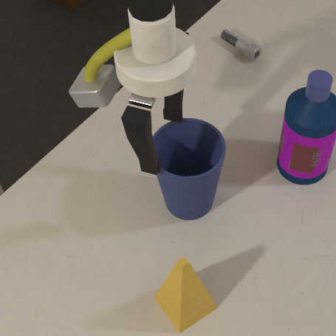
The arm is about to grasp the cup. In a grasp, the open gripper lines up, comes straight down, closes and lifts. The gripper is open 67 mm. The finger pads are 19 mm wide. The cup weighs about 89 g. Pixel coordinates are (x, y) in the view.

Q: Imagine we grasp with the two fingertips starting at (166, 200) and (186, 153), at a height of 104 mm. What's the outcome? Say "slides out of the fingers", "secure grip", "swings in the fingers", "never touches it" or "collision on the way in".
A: secure grip
